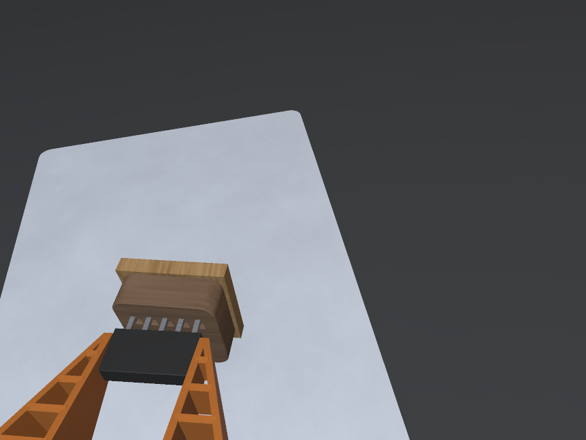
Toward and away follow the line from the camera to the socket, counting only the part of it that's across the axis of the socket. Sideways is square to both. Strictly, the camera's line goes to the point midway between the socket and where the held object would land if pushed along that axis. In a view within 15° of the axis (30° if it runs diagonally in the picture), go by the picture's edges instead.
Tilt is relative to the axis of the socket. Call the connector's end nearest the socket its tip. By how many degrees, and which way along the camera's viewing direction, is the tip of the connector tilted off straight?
4° away from the camera

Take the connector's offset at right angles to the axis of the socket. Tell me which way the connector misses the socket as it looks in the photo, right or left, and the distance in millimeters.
Left, 2 millimeters

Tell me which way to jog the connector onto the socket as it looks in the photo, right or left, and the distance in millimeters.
Right, 2 millimeters

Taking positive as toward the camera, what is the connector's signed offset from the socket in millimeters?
+5 mm

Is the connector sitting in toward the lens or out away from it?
in
